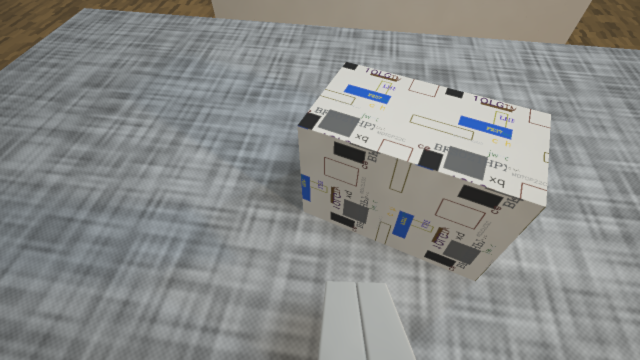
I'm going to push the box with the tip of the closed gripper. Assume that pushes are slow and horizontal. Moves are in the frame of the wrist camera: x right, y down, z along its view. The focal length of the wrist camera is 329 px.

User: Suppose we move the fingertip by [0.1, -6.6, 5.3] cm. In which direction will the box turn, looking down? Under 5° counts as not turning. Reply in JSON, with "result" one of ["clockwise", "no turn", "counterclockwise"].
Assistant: {"result": "clockwise"}

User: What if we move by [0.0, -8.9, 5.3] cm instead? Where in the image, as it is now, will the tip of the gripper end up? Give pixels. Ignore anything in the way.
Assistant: [343, 85]
